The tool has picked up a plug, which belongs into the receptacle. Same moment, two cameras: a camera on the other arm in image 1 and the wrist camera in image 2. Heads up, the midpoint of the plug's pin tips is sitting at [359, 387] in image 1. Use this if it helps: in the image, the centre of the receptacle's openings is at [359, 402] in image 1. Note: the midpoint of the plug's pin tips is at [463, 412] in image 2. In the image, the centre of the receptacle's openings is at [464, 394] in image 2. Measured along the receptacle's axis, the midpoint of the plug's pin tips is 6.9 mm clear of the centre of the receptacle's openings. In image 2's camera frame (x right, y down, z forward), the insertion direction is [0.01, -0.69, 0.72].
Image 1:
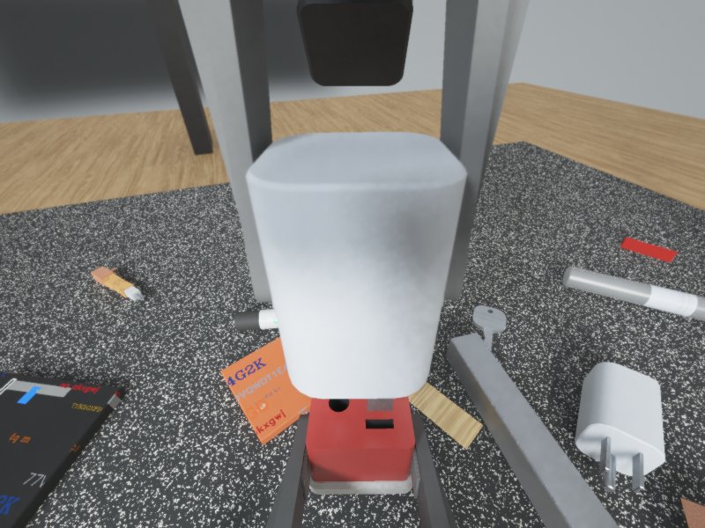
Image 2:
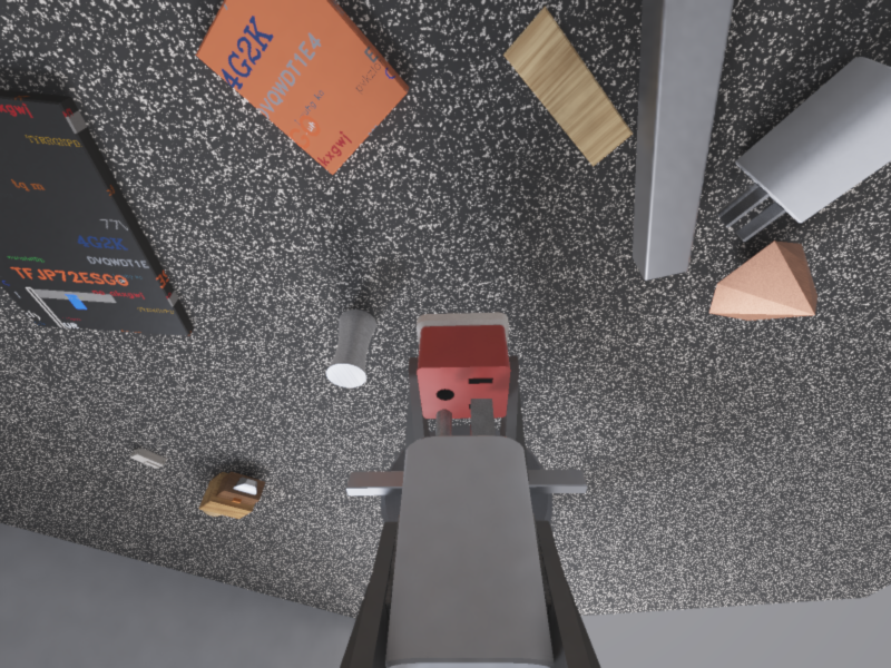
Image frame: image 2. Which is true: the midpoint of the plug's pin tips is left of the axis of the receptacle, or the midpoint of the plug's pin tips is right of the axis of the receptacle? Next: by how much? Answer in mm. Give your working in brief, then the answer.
Tip at [463, 412], receptacle at [464, 394]
Gap along the axis ≈ 6.9 mm
Pushed straight in, it lands at [463, 394]
Its miss has a component of 0.6 px left
Scale that way ≈ 3.19 px/mm
Offset = 0.6 / 3.19 = 0.2 mm
Answer: 0.2 mm left

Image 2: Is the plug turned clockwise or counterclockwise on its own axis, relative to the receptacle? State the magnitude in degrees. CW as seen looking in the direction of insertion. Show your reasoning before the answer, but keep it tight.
Across its tip, its midline runs from [436, 413] to [491, 412]
Matched to the receptacle, that would run from [436, 413] to [491, 412]
So it's rolled about 0°
Answer: 0°
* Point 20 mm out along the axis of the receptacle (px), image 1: [359, 354]
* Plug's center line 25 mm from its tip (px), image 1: [358, 319]
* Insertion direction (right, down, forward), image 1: [0.01, 0.82, 0.57]
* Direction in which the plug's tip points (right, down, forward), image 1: [0.01, 0.82, 0.57]
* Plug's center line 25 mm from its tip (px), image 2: [465, 492]
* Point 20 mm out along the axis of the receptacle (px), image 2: [465, 451]
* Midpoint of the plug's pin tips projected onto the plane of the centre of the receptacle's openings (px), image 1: [359, 402]
